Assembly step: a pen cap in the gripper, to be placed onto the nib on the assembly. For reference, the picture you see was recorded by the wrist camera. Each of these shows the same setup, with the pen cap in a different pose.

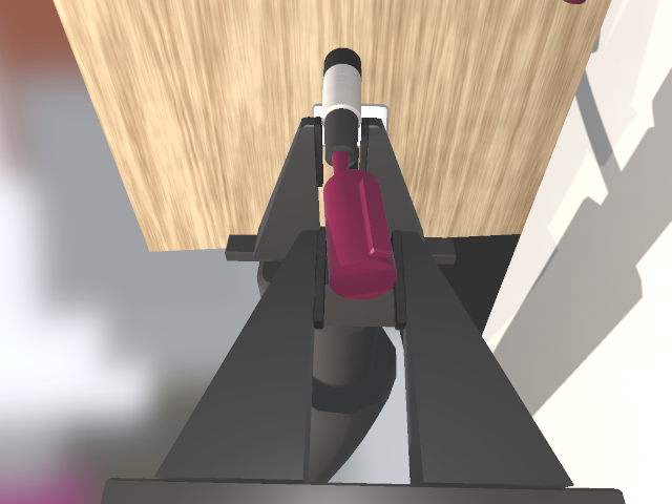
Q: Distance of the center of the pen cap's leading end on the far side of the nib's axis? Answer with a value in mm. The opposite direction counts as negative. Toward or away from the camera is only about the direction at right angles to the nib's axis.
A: -0.2
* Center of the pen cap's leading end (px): (351, 190)

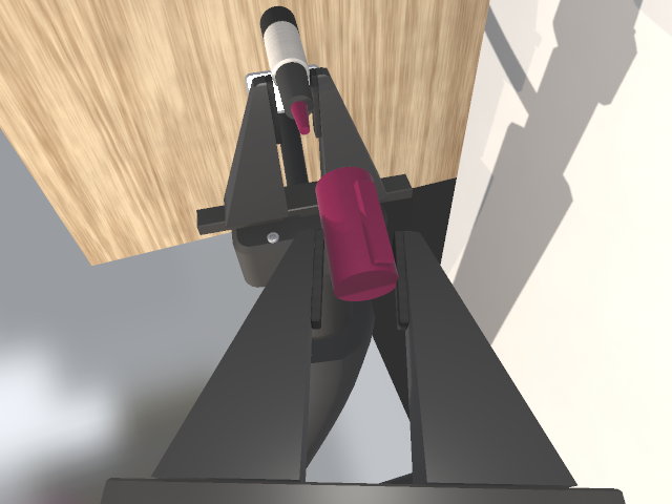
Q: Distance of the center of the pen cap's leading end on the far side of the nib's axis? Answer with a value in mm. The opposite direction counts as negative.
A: -1.5
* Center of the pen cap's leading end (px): (344, 185)

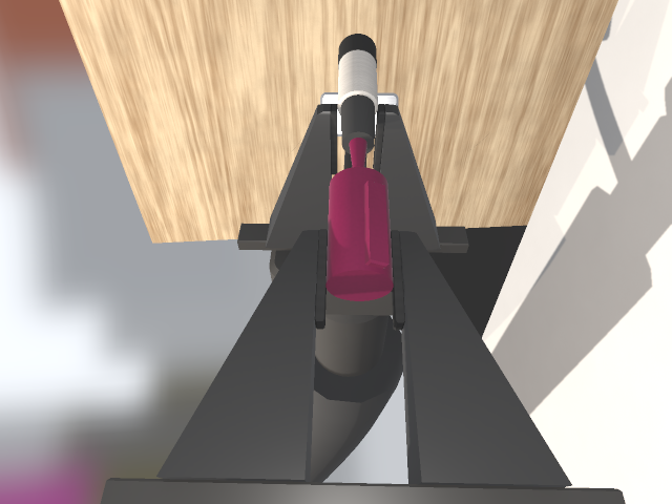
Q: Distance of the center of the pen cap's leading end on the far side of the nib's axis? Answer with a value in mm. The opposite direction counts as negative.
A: 0.0
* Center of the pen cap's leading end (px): (358, 186)

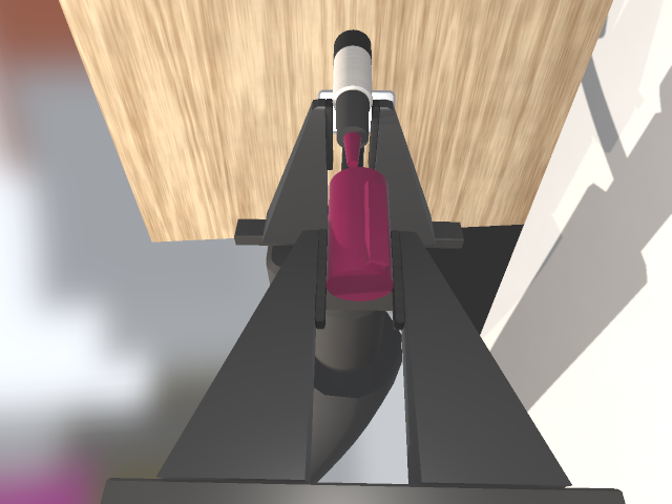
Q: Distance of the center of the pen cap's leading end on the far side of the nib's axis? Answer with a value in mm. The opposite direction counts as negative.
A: 0.0
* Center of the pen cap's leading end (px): (358, 186)

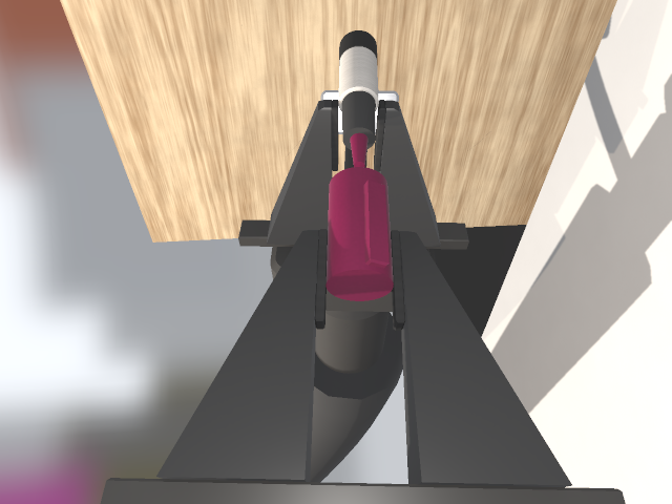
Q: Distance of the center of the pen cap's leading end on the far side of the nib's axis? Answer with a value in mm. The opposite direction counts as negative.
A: 0.2
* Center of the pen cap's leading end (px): (358, 186)

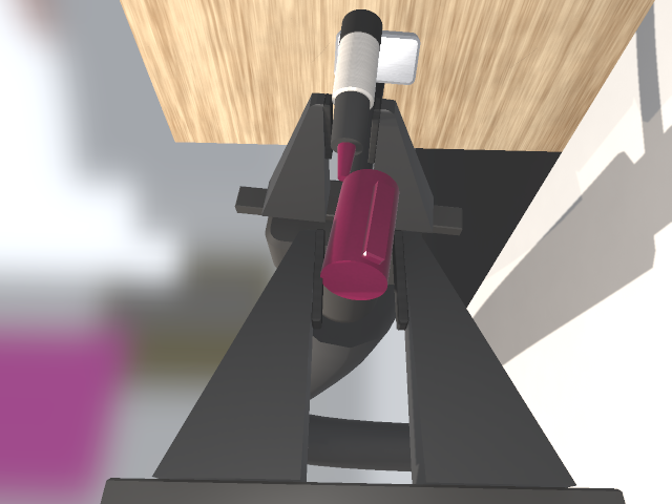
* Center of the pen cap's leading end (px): (370, 190)

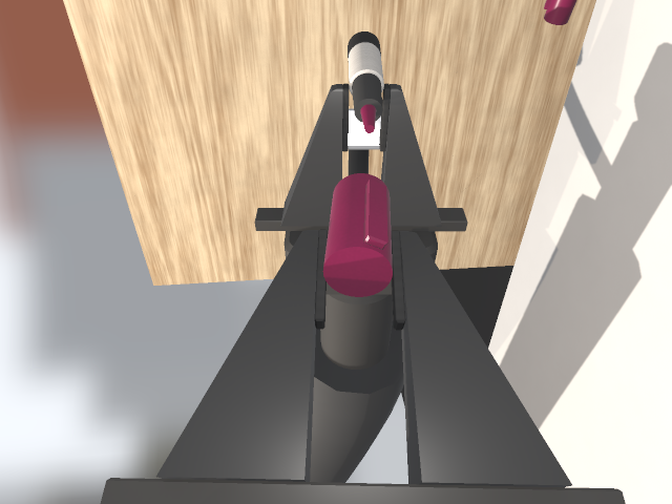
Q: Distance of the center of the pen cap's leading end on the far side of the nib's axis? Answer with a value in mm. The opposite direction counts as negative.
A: 0.9
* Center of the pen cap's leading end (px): (361, 197)

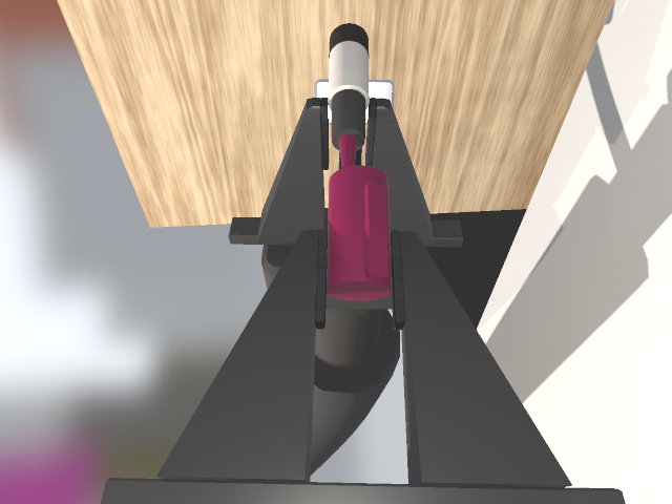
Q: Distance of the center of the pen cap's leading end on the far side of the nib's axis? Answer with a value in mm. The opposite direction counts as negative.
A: 0.0
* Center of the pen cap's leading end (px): (358, 181)
